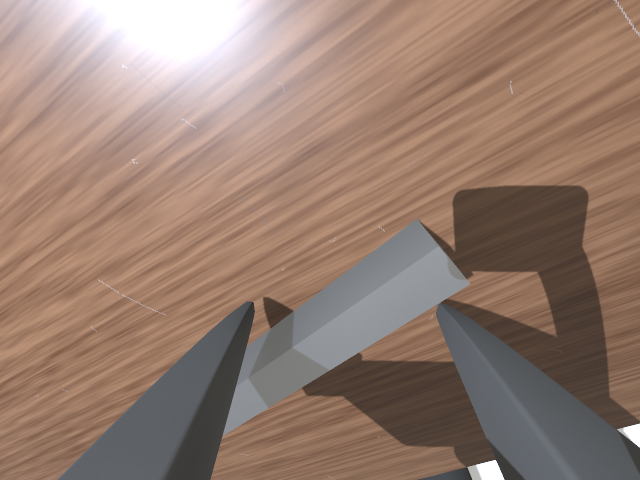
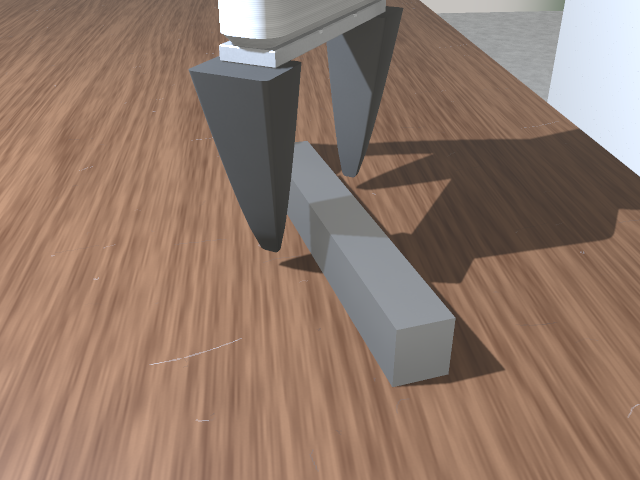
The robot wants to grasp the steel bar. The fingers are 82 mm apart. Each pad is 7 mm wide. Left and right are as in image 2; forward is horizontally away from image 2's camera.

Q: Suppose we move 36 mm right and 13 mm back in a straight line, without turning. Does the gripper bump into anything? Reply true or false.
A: true
